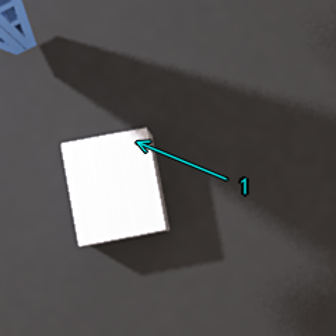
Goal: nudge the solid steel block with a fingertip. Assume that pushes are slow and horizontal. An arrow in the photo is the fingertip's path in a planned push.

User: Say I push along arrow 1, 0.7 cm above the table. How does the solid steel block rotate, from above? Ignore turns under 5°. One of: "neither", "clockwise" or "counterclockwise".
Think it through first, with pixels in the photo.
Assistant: The push goes from (226, 179) to (137, 142).
In the photo, it goes mostly left.
The center of mass is at (117, 188).
The push's line passes above the center of mass.
Pushing left, above the center of mass, turns it counterclockwise.
Answer: counterclockwise
